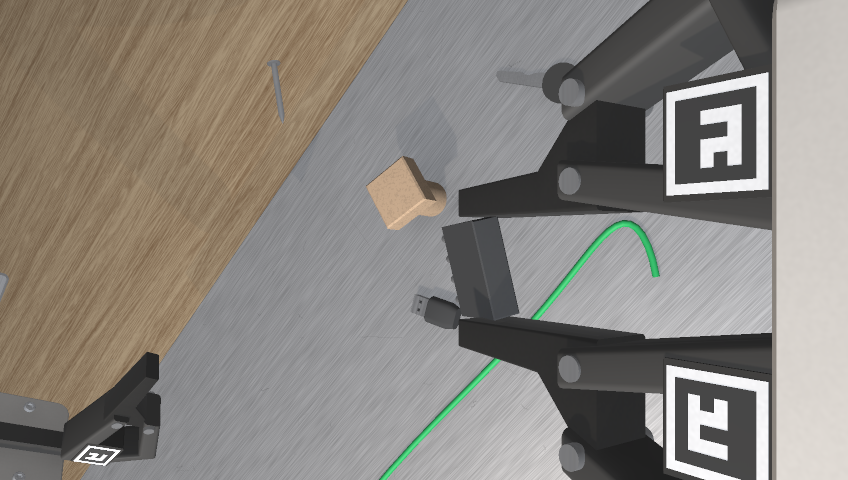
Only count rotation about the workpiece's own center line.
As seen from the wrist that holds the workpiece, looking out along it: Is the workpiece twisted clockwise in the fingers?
No

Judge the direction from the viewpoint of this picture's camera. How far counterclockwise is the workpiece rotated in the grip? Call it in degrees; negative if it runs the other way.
13

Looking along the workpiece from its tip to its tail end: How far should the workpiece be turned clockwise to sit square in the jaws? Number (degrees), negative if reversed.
-13
